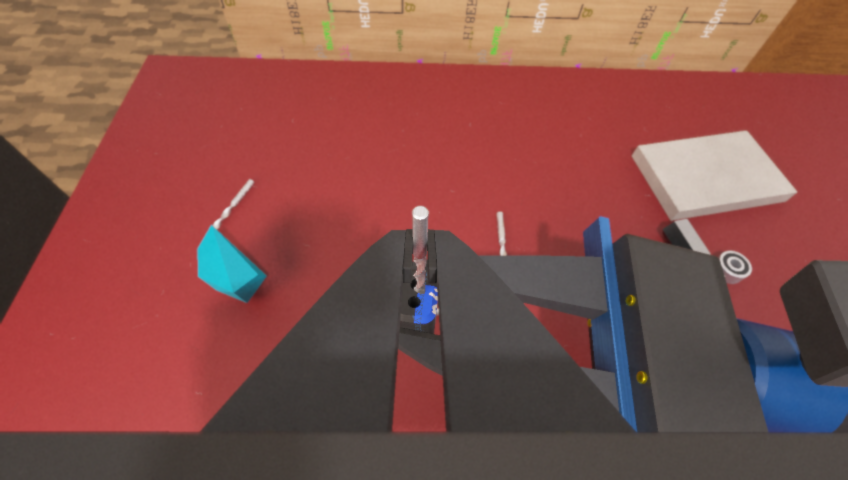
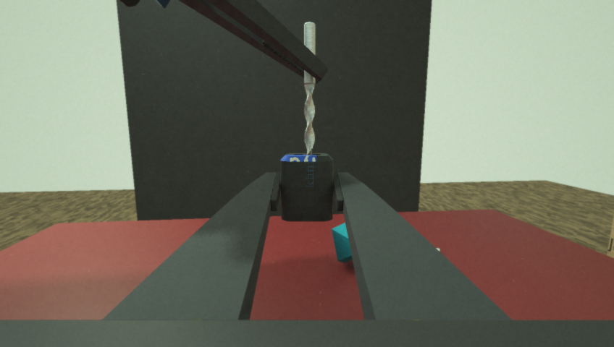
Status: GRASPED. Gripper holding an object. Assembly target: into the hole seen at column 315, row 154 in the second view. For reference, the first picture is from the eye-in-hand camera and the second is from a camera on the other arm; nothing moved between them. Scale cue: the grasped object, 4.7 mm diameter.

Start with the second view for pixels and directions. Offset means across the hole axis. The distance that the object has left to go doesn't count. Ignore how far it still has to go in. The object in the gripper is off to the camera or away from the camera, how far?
To the camera, 1.6 mm.
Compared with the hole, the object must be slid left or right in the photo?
Right
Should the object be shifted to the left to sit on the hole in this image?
No
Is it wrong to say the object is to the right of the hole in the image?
Yes
